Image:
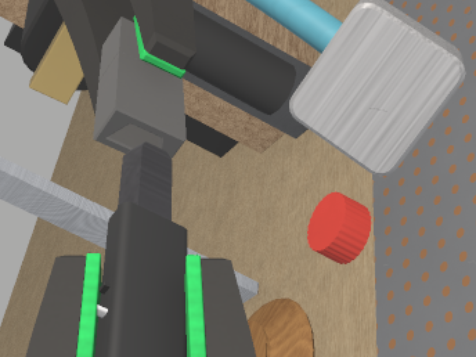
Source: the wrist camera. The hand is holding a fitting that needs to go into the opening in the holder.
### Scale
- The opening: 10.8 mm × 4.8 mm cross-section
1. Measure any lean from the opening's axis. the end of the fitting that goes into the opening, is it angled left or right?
right
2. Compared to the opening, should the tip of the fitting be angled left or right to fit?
Left.
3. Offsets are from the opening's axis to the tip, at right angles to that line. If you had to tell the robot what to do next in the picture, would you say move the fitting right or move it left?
I'd say move it left.
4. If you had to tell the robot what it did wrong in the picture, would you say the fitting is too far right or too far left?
I'd say it's too far right.
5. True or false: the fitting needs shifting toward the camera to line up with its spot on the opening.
False
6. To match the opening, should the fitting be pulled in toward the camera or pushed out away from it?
Pushed out
